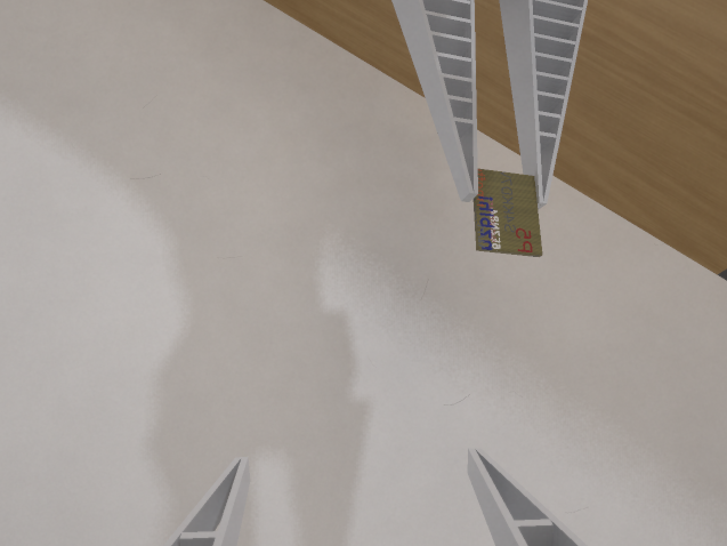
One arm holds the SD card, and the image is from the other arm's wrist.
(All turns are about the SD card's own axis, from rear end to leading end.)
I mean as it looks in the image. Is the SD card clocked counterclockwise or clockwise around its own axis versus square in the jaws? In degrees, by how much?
2.0° counterclockwise
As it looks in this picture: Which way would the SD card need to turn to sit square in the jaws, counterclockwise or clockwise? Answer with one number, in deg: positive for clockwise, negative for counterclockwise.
2.0
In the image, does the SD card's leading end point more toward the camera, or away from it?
Toward
